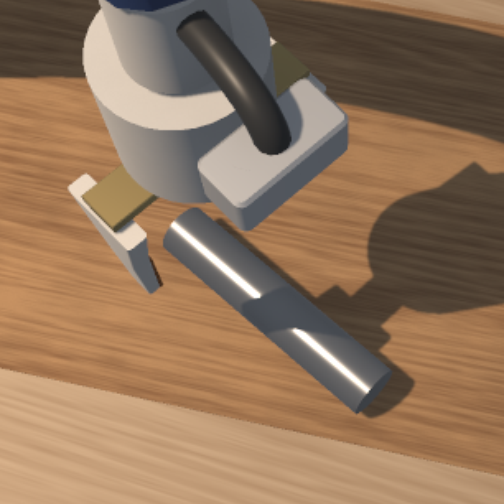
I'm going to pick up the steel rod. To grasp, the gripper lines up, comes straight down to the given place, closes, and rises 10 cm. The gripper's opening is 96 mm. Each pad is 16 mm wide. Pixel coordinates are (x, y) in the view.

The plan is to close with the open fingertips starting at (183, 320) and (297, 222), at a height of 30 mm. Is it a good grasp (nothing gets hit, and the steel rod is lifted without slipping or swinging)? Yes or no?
No
